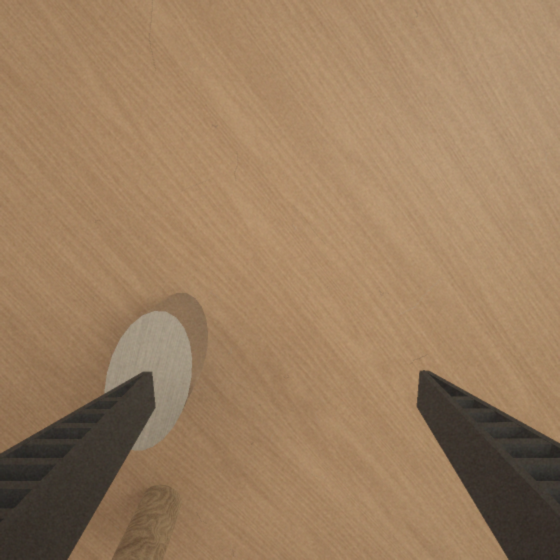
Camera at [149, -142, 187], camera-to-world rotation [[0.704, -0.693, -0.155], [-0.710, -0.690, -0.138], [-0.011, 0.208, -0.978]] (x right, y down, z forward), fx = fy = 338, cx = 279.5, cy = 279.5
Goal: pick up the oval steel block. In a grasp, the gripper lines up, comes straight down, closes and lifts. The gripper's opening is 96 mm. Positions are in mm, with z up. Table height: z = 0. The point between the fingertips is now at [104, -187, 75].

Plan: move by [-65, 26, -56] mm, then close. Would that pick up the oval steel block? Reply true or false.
true

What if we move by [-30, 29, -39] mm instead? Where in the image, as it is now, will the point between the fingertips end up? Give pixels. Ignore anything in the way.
[196, 347]

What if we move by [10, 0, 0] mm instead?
[304, 371]

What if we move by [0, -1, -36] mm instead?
[286, 350]

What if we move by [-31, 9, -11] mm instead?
[215, 410]

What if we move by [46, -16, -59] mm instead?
[370, 292]

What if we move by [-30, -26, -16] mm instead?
[277, 453]

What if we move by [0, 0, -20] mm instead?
[285, 364]

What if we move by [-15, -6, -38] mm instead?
[271, 375]
